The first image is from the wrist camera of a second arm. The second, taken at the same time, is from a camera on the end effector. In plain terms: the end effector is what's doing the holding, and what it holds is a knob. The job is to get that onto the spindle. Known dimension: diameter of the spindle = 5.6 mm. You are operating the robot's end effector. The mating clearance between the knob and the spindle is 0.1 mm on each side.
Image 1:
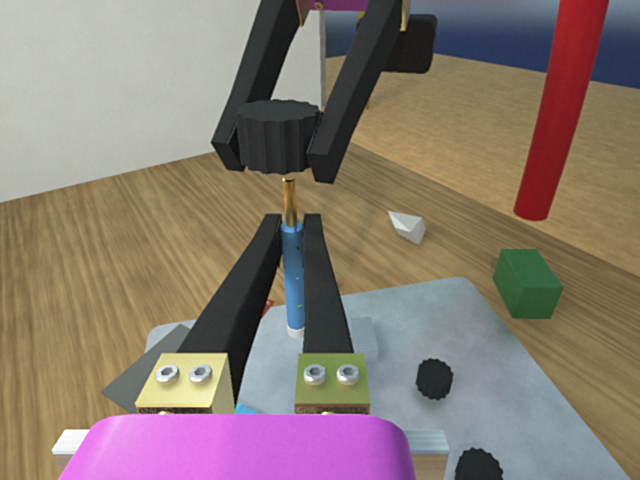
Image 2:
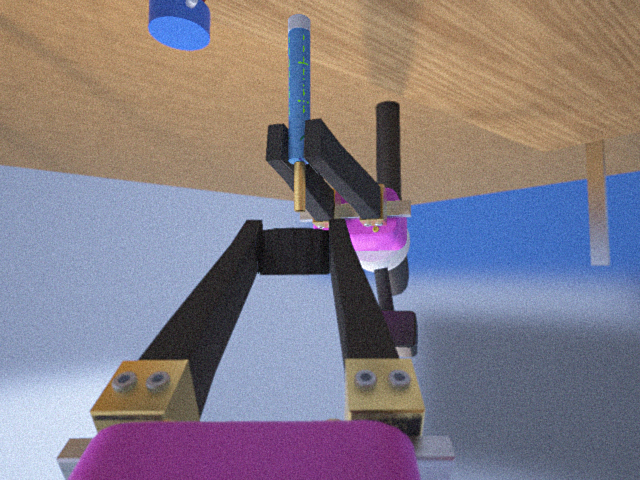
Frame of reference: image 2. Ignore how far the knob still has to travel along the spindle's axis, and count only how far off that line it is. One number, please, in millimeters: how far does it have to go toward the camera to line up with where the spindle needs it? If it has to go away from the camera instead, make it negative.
+2.2 mm
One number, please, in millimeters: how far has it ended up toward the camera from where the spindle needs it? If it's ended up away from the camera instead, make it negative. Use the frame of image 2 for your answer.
-2.2 mm
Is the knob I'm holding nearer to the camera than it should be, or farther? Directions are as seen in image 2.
It's farther than it should be.
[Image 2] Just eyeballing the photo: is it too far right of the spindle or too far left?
It's too far left.
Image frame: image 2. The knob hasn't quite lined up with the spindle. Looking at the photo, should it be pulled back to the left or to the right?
It should be pulled back to the right.
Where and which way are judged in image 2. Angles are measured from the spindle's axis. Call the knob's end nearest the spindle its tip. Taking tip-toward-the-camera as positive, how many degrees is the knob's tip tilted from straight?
-1.6 degrees
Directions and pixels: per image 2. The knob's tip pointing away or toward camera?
away
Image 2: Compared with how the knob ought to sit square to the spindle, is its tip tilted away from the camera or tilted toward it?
Away from the camera
